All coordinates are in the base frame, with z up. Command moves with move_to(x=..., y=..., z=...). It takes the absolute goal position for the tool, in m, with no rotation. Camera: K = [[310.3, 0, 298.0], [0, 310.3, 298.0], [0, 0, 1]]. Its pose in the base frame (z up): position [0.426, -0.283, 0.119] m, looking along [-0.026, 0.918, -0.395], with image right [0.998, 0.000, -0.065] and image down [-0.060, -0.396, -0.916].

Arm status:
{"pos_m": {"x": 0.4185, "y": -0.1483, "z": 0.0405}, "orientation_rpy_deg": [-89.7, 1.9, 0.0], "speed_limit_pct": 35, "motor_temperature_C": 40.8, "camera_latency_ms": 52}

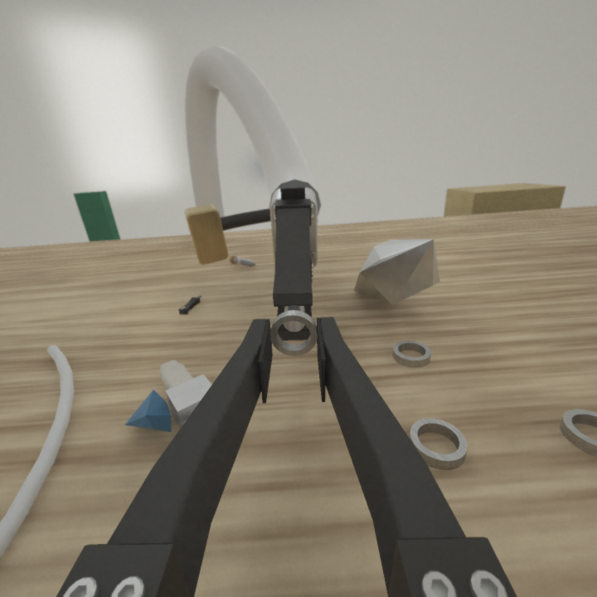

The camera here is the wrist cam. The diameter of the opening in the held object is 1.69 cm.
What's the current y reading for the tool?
-0.1483

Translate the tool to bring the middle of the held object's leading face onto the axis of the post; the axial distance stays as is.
move_to(x=0.4185, y=-0.1483, z=0.0423)
